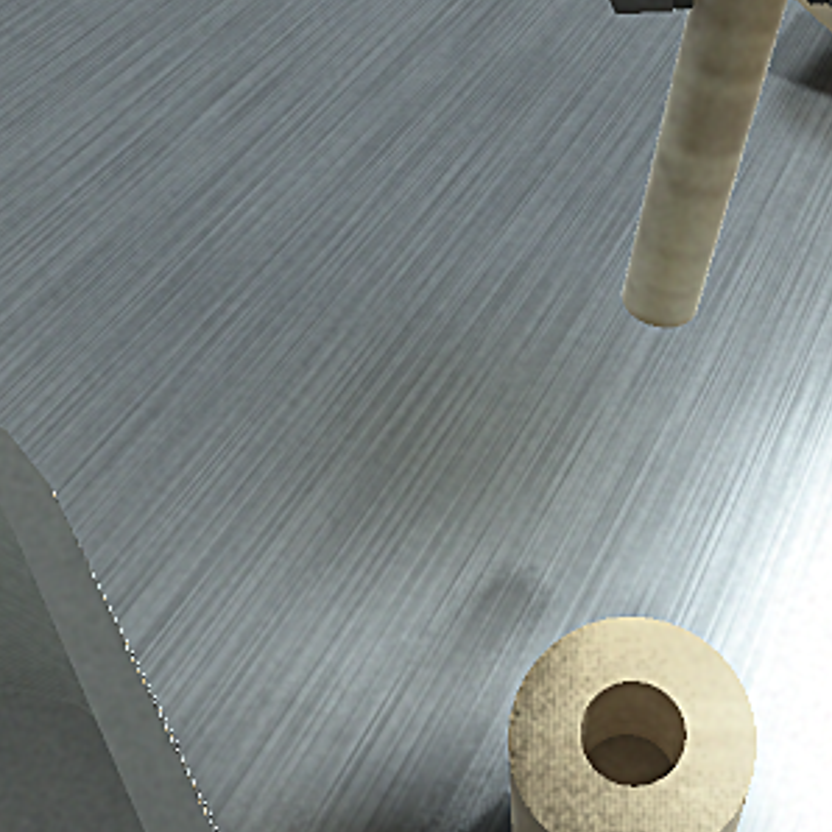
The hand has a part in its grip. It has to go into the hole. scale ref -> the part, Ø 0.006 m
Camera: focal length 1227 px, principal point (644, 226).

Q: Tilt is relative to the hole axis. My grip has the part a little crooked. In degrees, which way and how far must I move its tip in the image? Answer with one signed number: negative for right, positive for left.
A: -7°
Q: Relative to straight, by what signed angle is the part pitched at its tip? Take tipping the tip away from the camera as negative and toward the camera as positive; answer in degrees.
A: +4°
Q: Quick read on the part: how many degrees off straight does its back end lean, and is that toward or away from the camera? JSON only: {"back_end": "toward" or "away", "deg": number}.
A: {"back_end": "away", "deg": 4}
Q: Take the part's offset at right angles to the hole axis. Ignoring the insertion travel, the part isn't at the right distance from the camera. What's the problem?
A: It's too far from the camera.
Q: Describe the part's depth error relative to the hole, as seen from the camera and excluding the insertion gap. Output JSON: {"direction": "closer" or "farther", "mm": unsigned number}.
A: {"direction": "farther", "mm": 30.1}
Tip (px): (659, 299)
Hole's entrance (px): (633, 732)
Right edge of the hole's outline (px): (686, 738)
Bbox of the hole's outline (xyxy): [580, 681, 686, 786]
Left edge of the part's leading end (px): (621, 292)
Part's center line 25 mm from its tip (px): (731, 27)
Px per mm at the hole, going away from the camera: 15.1
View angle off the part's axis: 47°
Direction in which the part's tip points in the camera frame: [-0.18, 0.75, 0.64]
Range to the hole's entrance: 8.7 cm
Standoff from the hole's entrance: 9.1 mm
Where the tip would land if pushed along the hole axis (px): (652, 373)
